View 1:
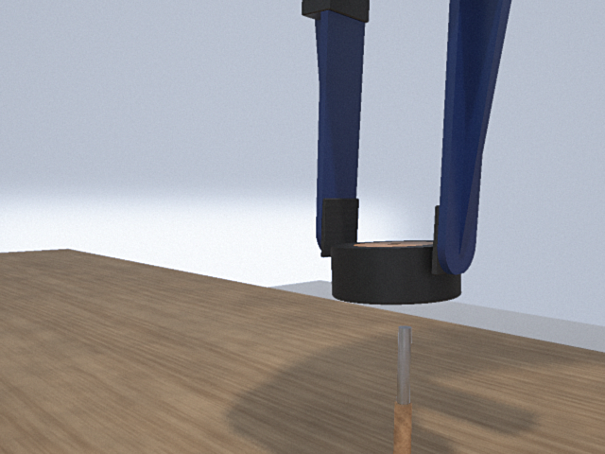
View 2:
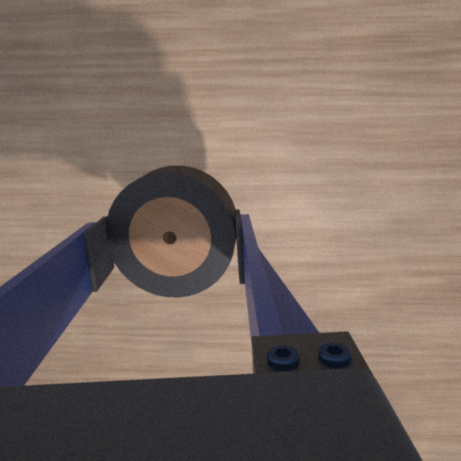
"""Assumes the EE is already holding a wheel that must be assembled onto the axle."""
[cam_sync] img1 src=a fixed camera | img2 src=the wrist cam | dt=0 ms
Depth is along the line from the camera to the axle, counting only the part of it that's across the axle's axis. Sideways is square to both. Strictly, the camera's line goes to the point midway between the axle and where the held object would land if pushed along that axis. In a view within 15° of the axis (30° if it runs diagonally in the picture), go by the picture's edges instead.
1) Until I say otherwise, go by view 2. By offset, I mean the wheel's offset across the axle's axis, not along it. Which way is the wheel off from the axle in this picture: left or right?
left
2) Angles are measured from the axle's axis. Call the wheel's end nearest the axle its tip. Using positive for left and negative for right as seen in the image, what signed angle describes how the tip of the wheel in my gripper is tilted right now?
-2.8°
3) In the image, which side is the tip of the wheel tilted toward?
Right
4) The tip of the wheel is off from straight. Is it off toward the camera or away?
toward
